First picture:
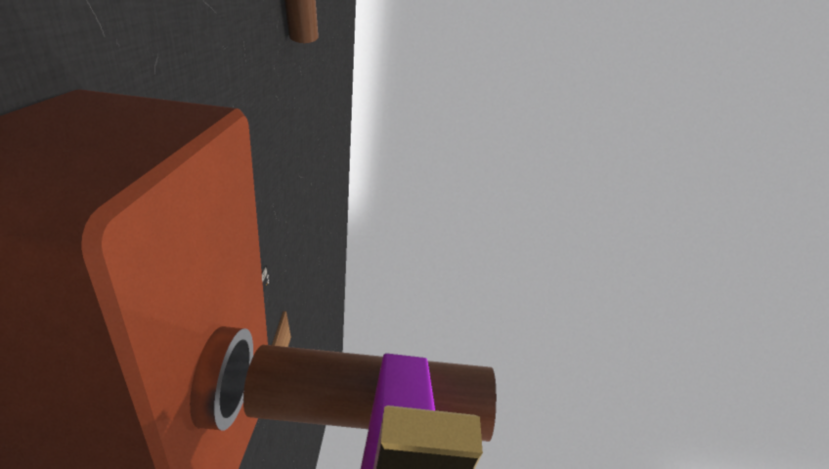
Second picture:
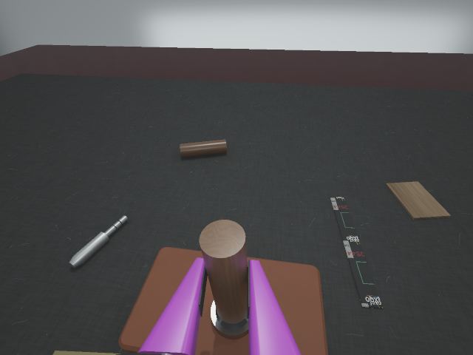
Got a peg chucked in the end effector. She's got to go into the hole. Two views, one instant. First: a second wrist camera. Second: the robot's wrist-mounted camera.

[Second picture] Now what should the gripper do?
Tilt the peg's back end 2 degrees right, pivoting on its tip. Then slide it straight in.
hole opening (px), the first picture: (235, 377)
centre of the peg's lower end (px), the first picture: (257, 380)
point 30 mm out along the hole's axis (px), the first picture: (335, 388)
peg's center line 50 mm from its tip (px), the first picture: (422, 396)
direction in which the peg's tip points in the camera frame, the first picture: [-1.00, -0.09, 0.02]
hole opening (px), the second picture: (233, 310)
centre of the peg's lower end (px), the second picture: (232, 305)
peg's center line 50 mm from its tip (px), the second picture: (226, 261)
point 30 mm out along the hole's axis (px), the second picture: (231, 286)
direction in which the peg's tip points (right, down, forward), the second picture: [0.06, 0.76, 0.64]
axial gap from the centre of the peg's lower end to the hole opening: 6.5 mm
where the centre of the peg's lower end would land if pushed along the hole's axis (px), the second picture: (233, 310)
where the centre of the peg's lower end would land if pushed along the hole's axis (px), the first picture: (235, 377)
